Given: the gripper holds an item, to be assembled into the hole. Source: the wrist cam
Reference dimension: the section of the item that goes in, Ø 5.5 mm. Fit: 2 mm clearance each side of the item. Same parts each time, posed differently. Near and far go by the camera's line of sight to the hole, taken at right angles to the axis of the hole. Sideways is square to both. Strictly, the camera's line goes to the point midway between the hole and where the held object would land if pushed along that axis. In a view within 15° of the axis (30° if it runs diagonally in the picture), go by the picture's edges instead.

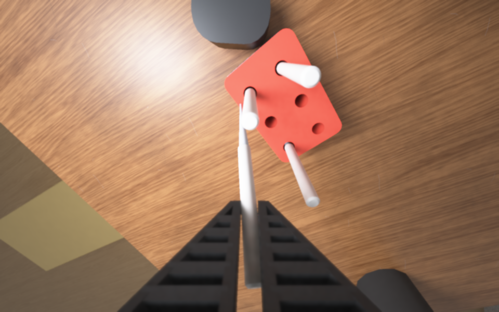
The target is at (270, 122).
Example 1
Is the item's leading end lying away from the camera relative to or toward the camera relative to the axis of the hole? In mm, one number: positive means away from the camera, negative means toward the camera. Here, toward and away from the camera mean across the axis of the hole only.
-16.2
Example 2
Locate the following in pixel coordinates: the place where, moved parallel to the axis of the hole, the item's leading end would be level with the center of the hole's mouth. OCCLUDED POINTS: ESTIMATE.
(240, 104)
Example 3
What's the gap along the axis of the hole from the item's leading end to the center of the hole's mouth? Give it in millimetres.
0.4 mm

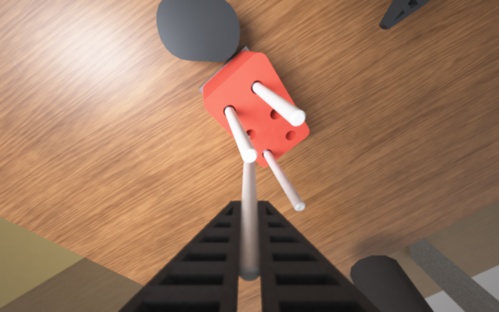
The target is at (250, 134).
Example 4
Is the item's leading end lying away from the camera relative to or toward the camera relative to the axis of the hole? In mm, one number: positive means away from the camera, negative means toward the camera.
0.7
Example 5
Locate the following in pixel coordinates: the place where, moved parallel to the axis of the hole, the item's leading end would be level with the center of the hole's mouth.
(249, 136)
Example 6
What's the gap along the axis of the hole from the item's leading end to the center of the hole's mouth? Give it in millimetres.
0.6 mm

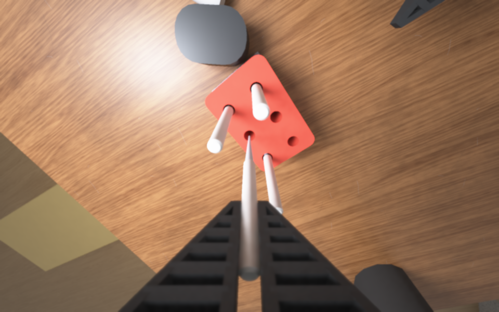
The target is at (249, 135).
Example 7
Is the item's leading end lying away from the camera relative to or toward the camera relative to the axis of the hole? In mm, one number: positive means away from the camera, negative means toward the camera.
0.0
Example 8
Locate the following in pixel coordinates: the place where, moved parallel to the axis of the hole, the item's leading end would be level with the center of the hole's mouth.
(249, 135)
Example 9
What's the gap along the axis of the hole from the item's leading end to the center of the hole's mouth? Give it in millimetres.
1.2 mm

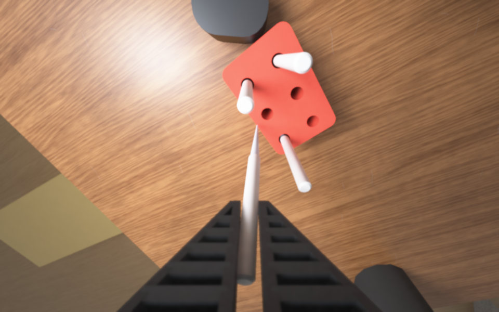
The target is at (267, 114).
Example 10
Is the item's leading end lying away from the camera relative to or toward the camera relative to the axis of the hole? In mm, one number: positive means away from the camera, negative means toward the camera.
6.4
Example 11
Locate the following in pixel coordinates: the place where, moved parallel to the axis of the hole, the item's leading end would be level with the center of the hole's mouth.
(257, 124)
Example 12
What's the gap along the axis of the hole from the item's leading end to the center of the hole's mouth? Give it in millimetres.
Unclear at this size: probably 0 to 8 mm. A closer look would help.

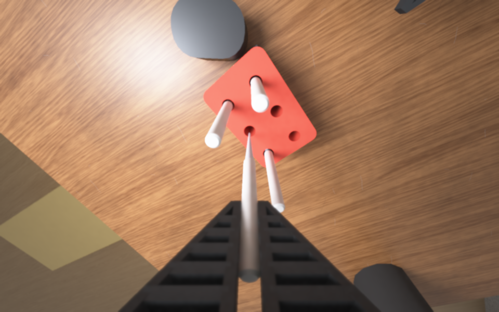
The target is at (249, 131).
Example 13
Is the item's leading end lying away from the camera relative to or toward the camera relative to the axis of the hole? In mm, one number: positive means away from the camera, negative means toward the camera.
1.8
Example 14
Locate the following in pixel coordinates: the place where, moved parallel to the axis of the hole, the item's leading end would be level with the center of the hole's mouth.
(249, 133)
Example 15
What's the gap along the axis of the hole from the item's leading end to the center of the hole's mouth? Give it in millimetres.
0.2 mm

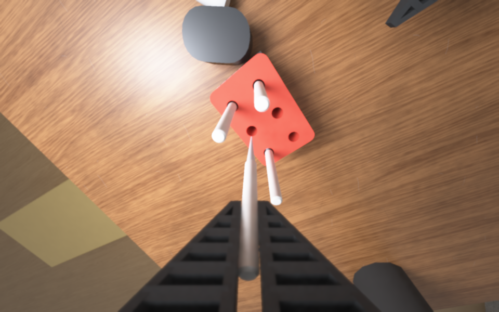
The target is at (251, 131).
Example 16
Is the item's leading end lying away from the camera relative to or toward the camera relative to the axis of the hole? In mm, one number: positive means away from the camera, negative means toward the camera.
1.7
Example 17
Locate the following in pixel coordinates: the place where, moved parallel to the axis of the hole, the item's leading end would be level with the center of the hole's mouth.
(251, 132)
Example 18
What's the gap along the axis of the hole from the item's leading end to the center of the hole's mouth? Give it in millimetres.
9.4 mm

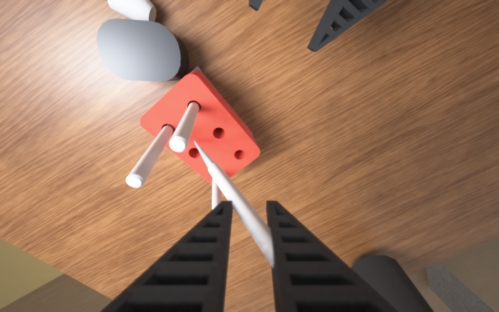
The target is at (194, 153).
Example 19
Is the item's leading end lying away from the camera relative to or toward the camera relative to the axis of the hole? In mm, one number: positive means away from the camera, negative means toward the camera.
-11.2
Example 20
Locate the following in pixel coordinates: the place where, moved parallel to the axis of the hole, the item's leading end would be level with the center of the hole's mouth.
(194, 140)
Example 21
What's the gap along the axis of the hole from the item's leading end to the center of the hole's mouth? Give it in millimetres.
2.1 mm

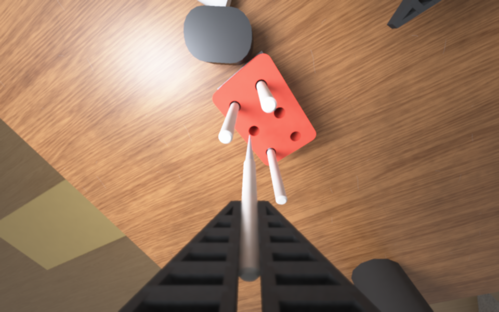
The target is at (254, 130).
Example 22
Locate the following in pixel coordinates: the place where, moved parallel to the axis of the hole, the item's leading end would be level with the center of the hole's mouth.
(249, 131)
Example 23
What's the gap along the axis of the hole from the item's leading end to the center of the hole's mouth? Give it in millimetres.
10.0 mm
